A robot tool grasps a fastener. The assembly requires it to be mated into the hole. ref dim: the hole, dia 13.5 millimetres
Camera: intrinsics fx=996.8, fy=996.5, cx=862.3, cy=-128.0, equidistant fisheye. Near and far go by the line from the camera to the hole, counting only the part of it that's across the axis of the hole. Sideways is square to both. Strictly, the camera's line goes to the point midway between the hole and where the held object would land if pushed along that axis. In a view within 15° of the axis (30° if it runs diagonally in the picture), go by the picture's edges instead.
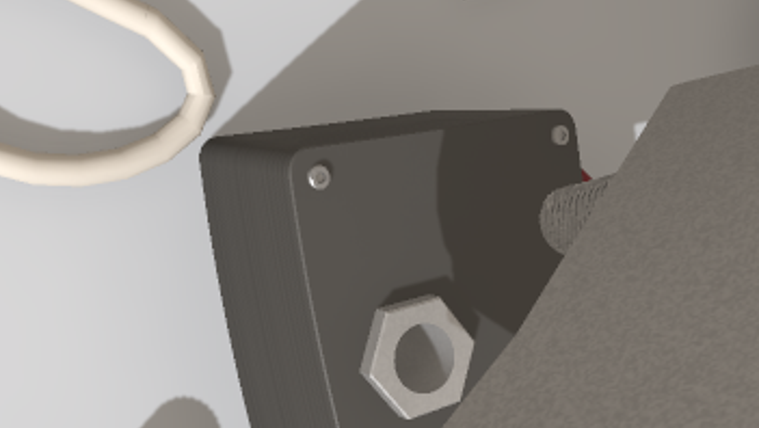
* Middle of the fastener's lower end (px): [569, 222]
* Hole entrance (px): [424, 358]
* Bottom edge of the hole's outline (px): [419, 393]
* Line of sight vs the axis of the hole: 35.0°
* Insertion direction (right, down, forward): [-0.85, 0.17, 0.50]
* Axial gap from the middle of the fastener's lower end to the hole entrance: 30.1 mm
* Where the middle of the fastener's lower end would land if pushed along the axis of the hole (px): [464, 210]
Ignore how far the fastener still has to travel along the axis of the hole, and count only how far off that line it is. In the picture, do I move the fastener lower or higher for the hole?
Move it lower in the picture.
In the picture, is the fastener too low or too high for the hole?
It's too high in the picture.
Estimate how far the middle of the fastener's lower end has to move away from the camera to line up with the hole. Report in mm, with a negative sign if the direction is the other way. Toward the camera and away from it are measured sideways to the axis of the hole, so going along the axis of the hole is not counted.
-3.3
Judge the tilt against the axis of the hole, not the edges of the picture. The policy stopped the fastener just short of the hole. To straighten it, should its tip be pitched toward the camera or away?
Its tip should be pitched toward the camera.
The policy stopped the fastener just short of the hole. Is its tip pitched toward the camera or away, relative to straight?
Its tip is pitched away from the camera.
